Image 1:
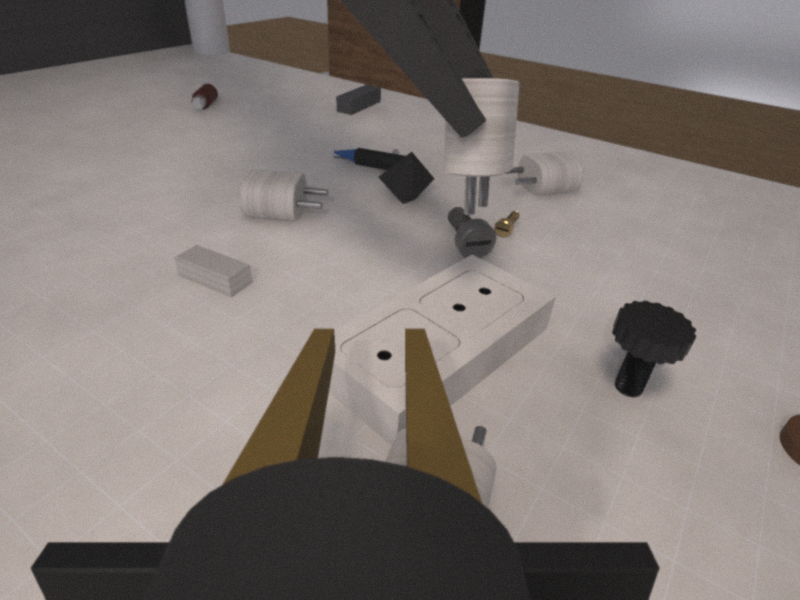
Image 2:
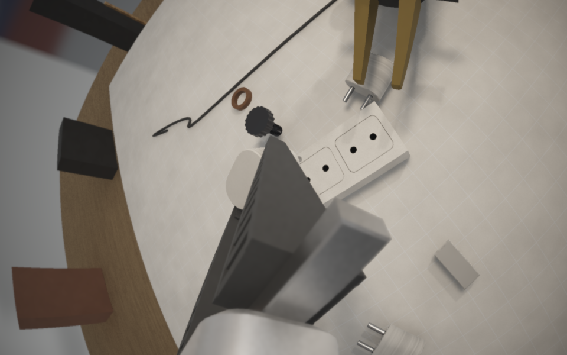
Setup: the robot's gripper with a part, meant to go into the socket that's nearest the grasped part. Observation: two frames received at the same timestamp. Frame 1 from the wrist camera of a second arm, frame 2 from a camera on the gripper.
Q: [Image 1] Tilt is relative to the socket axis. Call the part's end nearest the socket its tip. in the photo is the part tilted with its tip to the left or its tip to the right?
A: right
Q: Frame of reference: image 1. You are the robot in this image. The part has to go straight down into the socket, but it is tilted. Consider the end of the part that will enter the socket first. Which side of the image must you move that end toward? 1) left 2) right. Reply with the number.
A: 1
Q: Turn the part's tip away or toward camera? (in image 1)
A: away
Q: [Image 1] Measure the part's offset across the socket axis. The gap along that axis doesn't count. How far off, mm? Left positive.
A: 4.2 mm
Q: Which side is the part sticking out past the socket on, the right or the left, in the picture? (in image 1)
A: left
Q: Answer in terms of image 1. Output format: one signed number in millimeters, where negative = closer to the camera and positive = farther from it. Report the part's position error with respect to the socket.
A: 2.5
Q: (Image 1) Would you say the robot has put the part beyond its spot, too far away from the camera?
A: Yes
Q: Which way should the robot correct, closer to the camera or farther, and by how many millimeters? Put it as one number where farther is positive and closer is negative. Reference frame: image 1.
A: -2.5 mm
